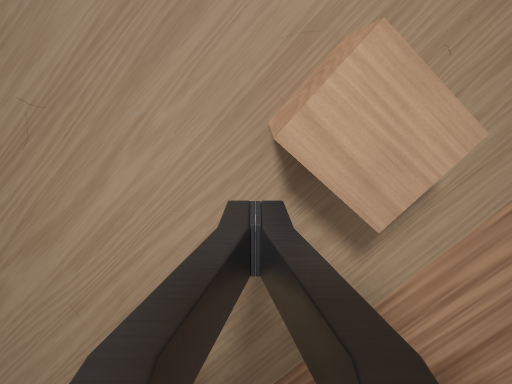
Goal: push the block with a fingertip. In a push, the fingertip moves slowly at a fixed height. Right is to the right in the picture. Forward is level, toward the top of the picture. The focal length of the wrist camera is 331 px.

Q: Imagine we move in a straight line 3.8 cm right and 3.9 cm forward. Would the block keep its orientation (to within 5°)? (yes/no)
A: no
